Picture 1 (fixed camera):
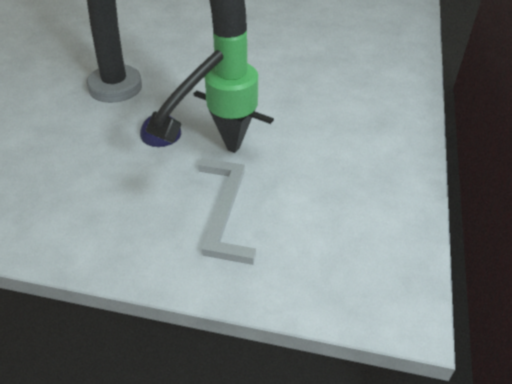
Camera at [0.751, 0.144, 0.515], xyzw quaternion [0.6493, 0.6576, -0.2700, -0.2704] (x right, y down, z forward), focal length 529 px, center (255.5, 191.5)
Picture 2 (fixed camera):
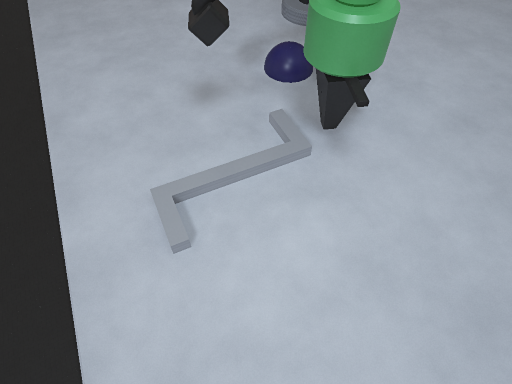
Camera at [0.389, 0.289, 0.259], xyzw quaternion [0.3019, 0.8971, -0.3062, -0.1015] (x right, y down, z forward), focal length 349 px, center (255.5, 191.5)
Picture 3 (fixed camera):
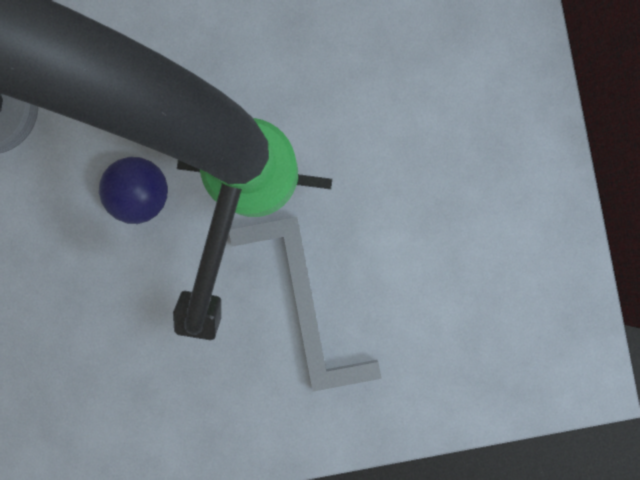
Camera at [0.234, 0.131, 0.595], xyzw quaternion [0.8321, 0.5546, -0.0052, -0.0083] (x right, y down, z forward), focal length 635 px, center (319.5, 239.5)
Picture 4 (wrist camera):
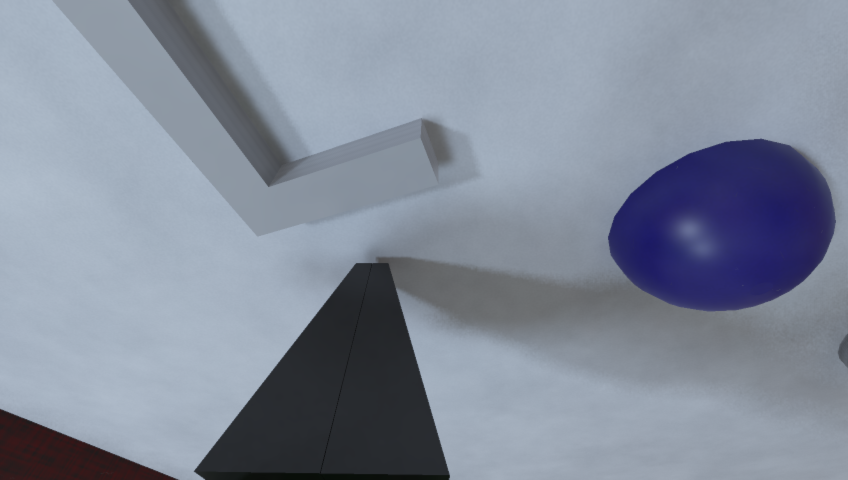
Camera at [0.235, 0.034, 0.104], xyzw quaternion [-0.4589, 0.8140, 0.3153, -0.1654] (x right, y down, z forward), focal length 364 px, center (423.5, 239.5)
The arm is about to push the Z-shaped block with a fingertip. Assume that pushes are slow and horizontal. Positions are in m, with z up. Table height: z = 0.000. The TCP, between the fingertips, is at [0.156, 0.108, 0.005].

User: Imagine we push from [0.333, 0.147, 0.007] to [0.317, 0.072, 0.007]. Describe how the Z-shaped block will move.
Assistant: It slides, and turns clockwise by about 20° (seen from above).
